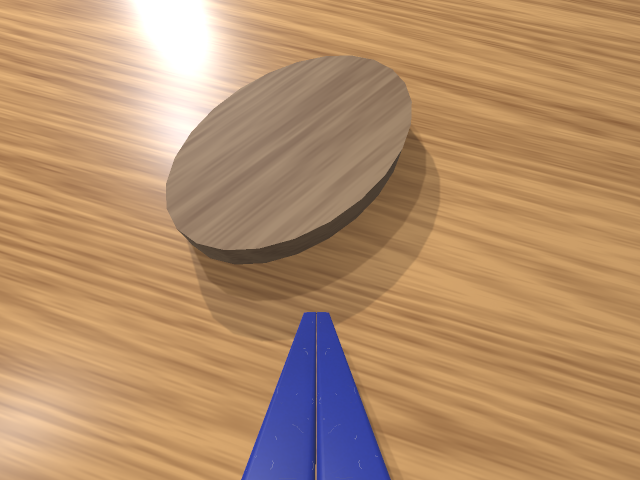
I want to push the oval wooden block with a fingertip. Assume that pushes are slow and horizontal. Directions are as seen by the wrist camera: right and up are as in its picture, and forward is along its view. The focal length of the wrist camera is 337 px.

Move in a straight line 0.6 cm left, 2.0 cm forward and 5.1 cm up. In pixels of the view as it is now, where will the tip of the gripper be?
[304, 202]

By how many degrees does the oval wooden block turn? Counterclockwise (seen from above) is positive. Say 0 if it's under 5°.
0

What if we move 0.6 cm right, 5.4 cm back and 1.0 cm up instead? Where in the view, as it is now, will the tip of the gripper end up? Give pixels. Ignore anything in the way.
[338, 330]
